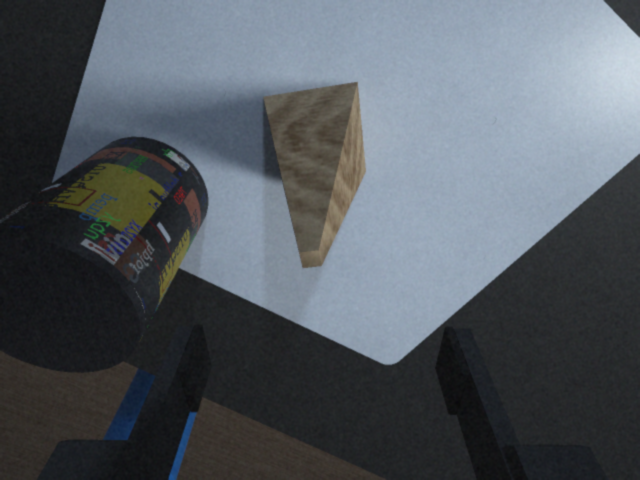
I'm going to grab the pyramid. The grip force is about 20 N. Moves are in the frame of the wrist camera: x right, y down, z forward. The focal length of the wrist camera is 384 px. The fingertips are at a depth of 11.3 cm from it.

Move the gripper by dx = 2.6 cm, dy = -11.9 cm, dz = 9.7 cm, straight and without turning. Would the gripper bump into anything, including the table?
Yes.
